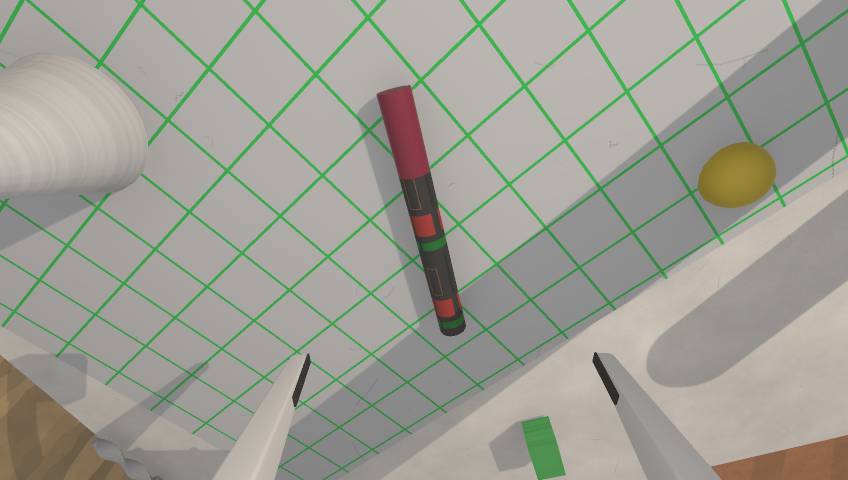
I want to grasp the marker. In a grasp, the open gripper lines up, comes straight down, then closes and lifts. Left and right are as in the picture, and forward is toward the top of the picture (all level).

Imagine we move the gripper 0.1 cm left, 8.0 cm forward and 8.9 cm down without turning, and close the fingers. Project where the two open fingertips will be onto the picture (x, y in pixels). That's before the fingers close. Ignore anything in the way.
(332, 82) and (550, 81)

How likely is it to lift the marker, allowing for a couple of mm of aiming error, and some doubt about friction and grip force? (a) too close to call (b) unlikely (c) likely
a
